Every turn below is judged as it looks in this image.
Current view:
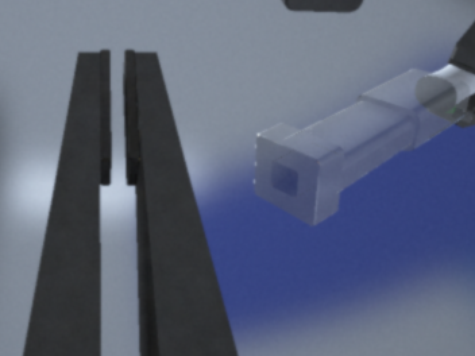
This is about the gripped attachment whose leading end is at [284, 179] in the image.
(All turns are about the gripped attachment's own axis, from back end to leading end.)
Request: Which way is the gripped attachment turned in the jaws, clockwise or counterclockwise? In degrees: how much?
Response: counterclockwise, 11°
